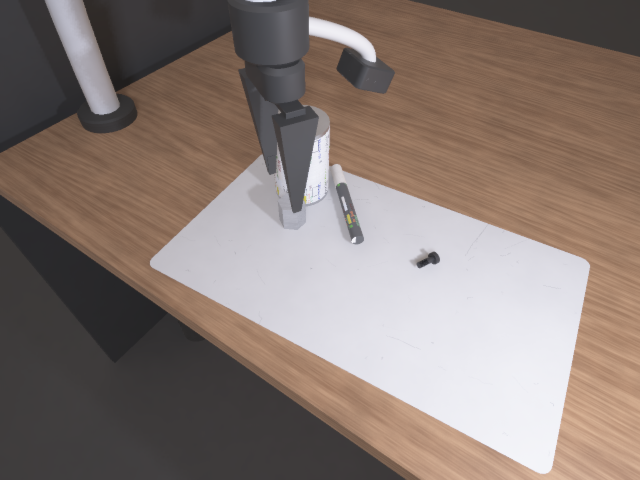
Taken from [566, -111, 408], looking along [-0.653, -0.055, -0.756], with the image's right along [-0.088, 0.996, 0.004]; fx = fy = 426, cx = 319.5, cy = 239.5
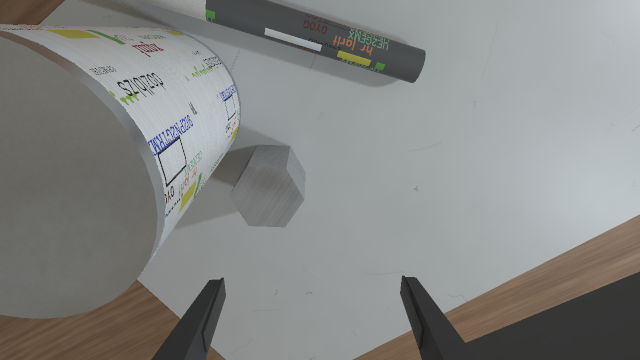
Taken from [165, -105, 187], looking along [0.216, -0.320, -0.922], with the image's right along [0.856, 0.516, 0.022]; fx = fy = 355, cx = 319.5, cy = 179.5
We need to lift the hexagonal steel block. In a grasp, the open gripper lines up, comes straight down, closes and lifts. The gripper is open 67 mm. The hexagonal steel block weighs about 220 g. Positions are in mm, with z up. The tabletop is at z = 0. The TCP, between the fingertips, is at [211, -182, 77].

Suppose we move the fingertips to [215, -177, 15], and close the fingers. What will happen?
A finger hits the hexagonal steel block on the way in.

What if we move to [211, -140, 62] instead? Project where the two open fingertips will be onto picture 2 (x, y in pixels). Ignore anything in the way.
[282, 182] and [456, 181]

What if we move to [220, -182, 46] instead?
[258, 250] and [401, 249]
